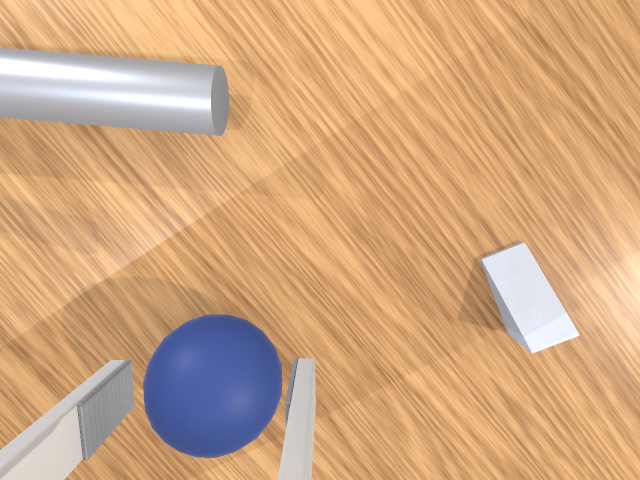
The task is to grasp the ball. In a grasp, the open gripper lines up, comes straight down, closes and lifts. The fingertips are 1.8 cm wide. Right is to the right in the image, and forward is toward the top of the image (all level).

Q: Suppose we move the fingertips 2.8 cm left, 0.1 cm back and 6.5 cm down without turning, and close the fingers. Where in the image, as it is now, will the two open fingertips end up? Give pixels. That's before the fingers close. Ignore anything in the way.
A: [140, 323] and [251, 321]

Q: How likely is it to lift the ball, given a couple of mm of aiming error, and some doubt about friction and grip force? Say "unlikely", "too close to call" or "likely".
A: unlikely
